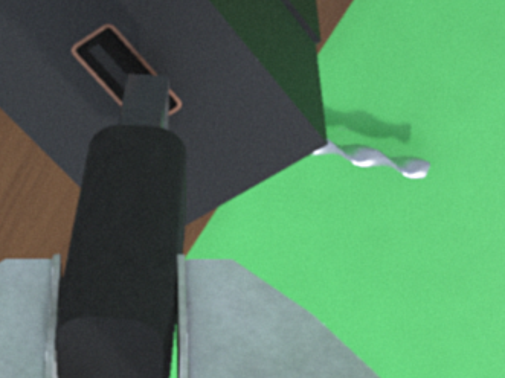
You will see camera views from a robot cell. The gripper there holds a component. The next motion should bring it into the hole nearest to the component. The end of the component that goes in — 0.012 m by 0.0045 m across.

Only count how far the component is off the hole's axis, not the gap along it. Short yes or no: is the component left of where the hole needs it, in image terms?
No
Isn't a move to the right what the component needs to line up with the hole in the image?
No
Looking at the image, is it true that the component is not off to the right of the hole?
No
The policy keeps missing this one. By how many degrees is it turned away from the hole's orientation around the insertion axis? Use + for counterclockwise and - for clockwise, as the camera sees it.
-37.6°
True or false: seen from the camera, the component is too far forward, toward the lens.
False
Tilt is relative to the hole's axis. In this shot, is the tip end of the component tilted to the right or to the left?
It's tilted to the right.
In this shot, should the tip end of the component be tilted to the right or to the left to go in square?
It should be tilted to the left.
